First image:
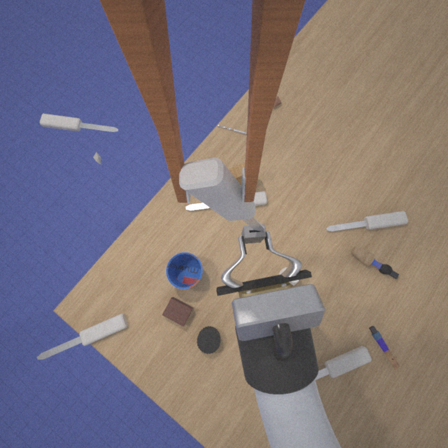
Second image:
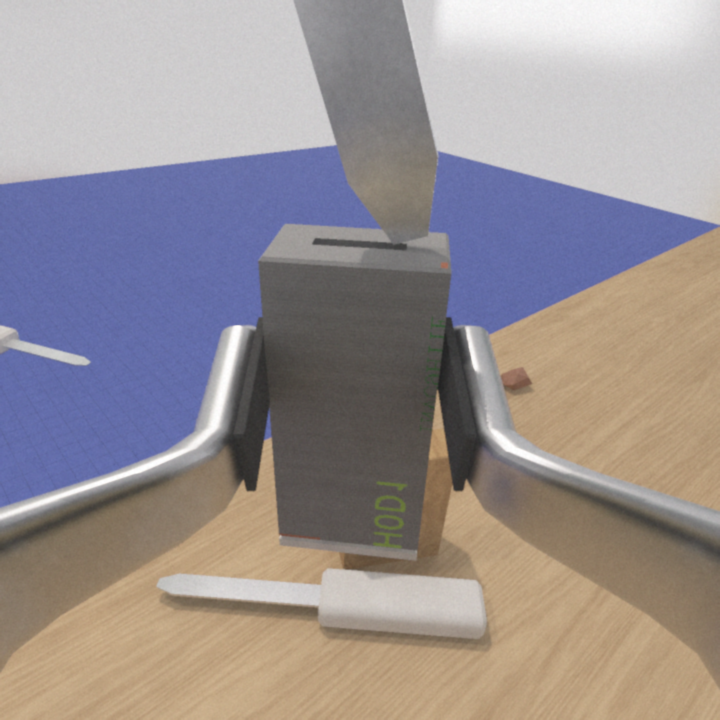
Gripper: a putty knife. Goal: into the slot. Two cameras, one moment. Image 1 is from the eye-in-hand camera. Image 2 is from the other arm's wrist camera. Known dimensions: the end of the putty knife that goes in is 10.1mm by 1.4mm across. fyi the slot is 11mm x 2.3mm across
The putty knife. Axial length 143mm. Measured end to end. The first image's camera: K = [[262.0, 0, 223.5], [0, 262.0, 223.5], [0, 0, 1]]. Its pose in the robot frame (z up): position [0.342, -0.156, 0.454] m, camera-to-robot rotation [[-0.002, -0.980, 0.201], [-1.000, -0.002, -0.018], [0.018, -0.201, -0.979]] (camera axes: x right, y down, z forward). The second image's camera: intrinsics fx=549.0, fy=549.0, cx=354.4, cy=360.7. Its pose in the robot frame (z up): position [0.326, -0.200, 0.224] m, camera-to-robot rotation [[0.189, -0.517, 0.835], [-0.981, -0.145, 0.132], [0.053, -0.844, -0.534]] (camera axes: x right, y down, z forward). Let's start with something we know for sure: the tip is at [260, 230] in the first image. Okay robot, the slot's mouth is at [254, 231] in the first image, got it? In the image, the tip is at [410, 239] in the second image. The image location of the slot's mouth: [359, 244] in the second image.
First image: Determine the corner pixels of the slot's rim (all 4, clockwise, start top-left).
[249, 230], [260, 229], [260, 231], [249, 232]
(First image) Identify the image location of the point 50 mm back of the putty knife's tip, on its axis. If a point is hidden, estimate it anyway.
[248, 218]
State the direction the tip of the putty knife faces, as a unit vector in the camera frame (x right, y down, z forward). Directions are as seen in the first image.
[0.34, 0.21, 0.92]
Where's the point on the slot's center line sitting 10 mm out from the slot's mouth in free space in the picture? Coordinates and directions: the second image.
[362, 154]
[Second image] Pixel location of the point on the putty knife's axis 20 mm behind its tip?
[360, 48]
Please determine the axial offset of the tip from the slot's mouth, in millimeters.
0.8 mm
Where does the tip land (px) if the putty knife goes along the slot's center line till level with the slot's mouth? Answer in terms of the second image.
[410, 246]
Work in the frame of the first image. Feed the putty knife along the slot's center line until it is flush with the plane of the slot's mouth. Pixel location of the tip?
[260, 230]
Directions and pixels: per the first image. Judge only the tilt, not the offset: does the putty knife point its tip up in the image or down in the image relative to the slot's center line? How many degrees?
down, 1°
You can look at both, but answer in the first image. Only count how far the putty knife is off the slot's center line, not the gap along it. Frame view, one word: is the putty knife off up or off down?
up
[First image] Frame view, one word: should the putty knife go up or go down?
down
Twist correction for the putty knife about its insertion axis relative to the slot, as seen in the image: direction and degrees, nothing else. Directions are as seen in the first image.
counterclockwise 3°
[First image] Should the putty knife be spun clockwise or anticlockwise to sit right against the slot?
anticlockwise
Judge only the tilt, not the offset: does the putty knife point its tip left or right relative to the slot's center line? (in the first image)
right
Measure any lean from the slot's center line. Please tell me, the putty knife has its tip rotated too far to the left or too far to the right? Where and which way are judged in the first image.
Too far to the right.
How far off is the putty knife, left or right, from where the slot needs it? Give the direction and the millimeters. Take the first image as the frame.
5.8 mm right
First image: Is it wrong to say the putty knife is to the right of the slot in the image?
No
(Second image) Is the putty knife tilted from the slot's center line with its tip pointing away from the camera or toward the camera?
toward
